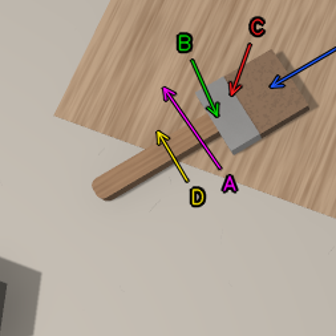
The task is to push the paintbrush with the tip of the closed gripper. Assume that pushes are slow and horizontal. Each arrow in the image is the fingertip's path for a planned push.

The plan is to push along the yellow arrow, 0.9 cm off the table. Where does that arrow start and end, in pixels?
From (187, 180) to (158, 132)

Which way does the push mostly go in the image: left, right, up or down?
up

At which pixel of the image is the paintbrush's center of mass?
(218, 121)

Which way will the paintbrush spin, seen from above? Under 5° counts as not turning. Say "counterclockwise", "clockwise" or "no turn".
clockwise
